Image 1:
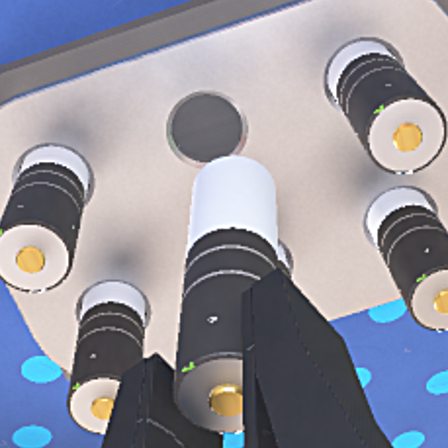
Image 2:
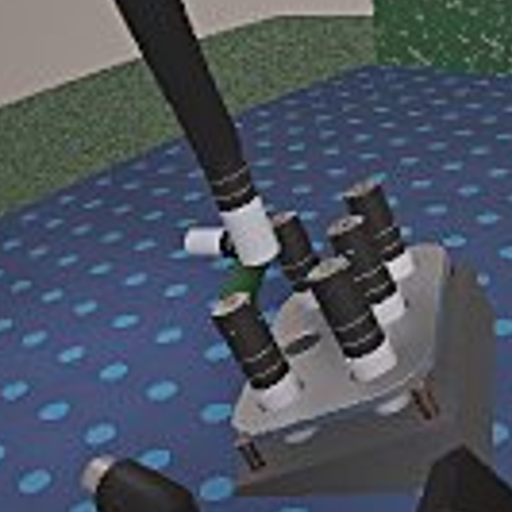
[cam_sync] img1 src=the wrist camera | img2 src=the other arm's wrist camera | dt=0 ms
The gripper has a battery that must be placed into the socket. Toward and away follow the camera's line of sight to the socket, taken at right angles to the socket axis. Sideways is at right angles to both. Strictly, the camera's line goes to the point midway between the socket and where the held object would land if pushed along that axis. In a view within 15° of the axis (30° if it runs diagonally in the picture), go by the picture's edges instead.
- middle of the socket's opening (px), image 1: (207, 130)
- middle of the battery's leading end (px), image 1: (234, 191)

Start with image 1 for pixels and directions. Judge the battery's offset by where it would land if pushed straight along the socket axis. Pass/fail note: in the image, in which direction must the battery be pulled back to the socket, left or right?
Left

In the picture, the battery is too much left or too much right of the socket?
Too much right
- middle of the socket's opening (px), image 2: (301, 342)
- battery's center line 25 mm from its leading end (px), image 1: (231, 278)
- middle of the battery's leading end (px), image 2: (260, 255)
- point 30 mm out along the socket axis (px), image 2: (263, 270)

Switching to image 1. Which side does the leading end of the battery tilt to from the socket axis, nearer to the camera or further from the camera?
nearer

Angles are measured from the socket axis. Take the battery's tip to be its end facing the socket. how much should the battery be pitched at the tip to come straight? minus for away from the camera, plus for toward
-8°
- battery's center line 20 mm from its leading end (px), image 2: (240, 205)
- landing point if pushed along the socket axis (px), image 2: (303, 337)
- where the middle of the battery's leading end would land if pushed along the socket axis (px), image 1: (222, 126)

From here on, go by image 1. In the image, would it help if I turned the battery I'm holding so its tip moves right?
No
